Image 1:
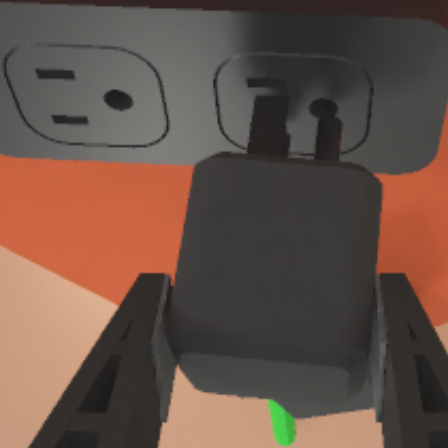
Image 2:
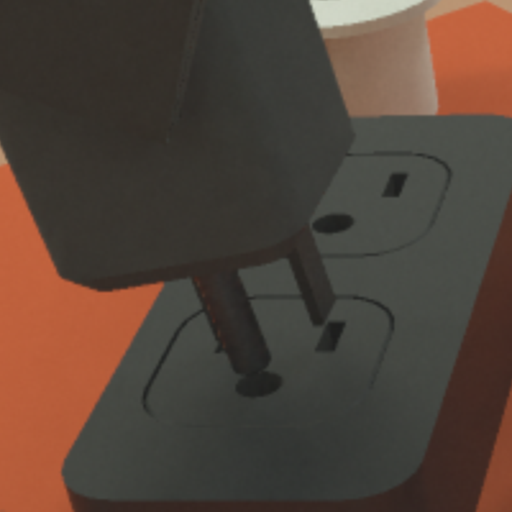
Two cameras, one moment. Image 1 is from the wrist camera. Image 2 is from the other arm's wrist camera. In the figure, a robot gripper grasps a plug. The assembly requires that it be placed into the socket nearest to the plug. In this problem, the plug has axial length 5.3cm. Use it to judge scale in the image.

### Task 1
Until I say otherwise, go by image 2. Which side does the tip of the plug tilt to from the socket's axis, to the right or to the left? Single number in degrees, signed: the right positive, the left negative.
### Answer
8
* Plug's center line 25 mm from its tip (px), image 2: [191, 151]
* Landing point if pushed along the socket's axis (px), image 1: [301, 106]
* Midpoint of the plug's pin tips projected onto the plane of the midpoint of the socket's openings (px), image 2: [271, 365]
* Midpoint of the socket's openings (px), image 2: [271, 358]
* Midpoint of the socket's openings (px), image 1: [293, 107]
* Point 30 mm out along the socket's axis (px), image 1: [282, 233]
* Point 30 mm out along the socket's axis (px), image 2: [219, 131]
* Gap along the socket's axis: 3.1 mm
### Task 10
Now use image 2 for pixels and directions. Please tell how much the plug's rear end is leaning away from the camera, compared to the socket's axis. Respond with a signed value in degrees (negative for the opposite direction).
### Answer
6
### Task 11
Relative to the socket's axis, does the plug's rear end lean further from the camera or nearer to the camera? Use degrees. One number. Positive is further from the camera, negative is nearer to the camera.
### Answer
6
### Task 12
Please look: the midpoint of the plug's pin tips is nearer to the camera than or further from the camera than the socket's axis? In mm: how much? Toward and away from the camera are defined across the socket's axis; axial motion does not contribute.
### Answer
Nearer, 1.6 mm
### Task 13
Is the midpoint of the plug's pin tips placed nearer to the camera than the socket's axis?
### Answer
Yes
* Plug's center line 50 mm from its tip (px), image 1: [269, 364]
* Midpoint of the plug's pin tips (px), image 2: [266, 343]
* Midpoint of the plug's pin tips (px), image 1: [300, 118]
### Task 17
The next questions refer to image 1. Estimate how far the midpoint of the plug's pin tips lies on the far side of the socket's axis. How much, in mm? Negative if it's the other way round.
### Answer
-0.6
